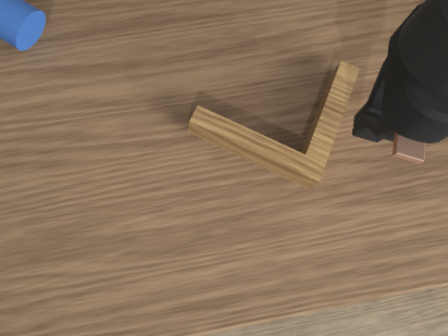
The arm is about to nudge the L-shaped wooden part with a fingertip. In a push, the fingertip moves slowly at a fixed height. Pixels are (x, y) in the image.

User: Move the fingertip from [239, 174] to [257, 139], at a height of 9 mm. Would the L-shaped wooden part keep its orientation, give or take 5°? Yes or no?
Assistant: No

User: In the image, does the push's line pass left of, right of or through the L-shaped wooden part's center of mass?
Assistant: Left of it

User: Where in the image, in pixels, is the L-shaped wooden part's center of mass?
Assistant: [289, 131]

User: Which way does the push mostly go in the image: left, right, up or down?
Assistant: up
